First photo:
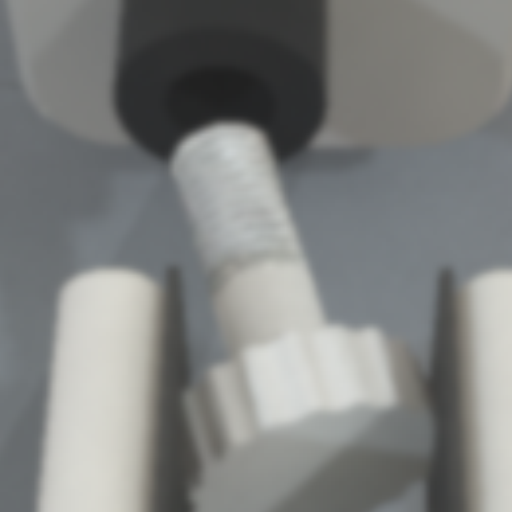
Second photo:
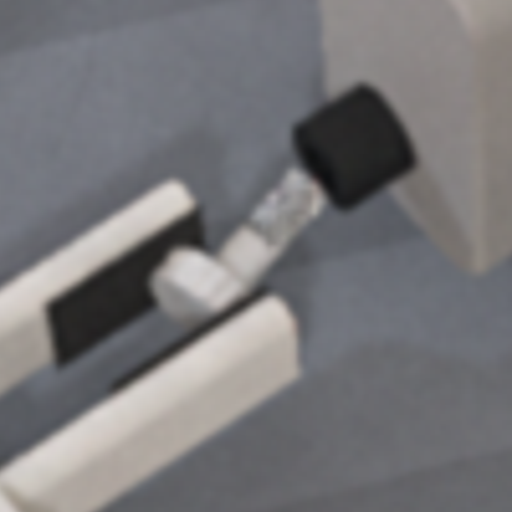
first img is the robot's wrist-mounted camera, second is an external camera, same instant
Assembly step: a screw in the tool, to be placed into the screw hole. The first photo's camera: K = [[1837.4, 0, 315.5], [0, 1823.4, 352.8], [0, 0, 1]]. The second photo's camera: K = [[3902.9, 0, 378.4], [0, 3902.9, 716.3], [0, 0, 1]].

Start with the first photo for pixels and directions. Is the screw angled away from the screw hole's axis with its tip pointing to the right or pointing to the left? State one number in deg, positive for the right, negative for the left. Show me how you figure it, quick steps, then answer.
Tip at (219, 155)
30 mm back along its center line: (318, 470)
If it were straight, that would be at (206, 472)
The difference has a component of 112.1 px to the right
At about 13.93 px/mm, that's 112.1 / 13.93 = 8.0 mm
Its back end leans asin(8.0 / 30) = 15° that way, so its tip points to the left
Answer: -15
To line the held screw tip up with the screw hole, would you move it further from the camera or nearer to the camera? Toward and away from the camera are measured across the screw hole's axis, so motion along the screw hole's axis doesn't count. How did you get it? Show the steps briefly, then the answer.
The first photo: tip at (219, 155), screw hole at (220, 104)
The second photo: tip at (307, 186), screw hole at (321, 168)
Let g be the gap along the axis, d the offset away from the first photo's camera, and s the offset to the right in the first photo
s ≈ 0.1 mm
In the first photo it looks 4.1 mm out along the axis: 0.74 g + 0.68 d = 4.1
In the second photo it looks 3.6 mm out along the axis: 0.96 g + 0.26 d - 0.12 s = 3.6
Solving: g = 3.0 mm, d = 2.7 mm
Answer: Nearer
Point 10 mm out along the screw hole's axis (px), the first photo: (216, 200)
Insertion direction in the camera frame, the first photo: [0.00, -0.82, 0.57]
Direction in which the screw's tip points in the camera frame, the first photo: [-0.26, -0.82, 0.51]
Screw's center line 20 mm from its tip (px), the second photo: (233, 271)
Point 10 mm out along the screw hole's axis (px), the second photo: (273, 200)
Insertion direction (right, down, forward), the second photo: [0.80, -0.55, 0.23]
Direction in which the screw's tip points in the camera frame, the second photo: [0.61, -0.75, 0.26]
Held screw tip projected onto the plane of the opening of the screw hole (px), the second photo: (321, 177)
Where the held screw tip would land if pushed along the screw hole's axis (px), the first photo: (220, 128)
